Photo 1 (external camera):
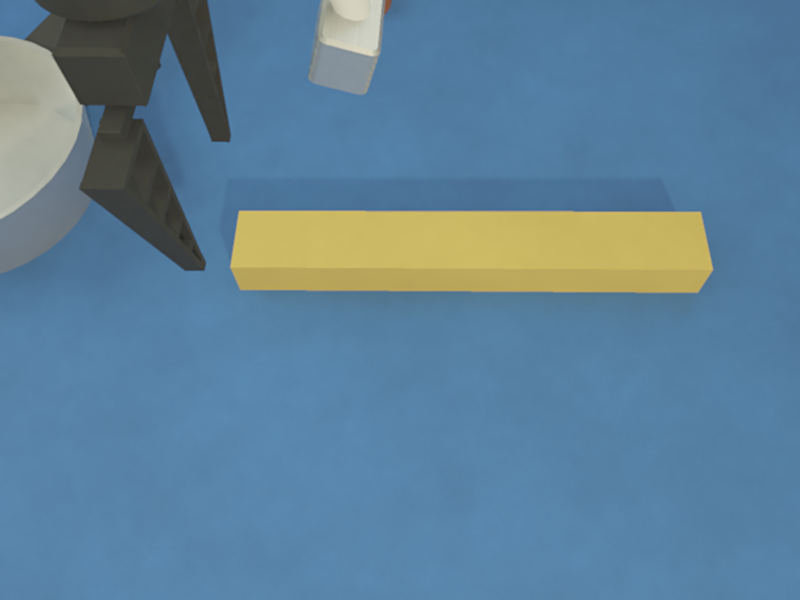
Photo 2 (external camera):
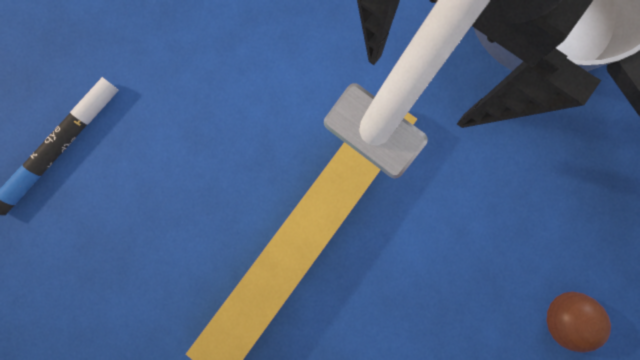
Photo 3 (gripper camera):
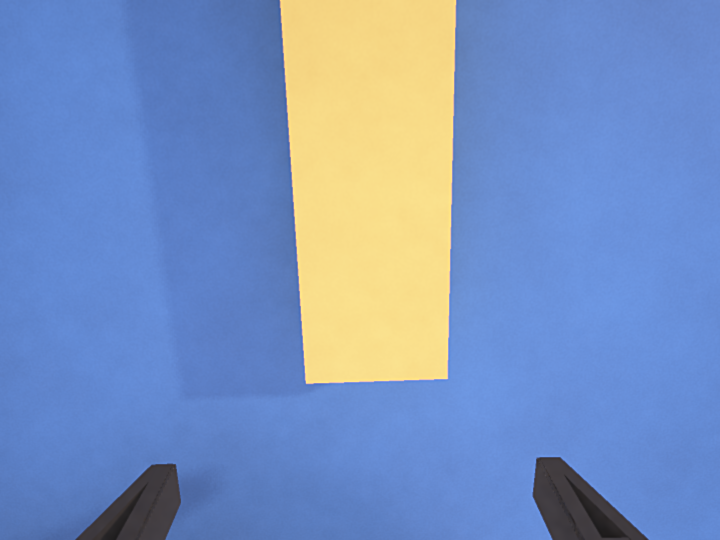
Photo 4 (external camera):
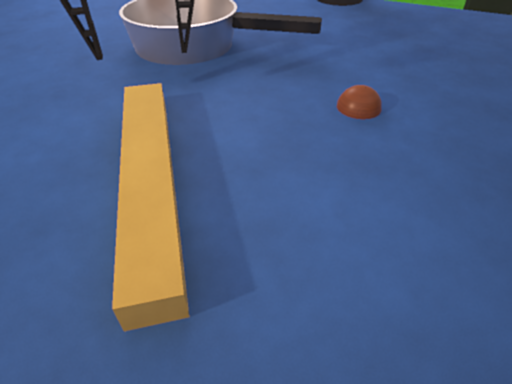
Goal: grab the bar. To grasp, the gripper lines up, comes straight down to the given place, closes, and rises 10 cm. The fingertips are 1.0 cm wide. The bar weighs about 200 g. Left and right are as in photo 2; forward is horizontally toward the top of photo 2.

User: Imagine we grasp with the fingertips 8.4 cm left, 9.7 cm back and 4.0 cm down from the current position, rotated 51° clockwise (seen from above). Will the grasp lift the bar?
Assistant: No
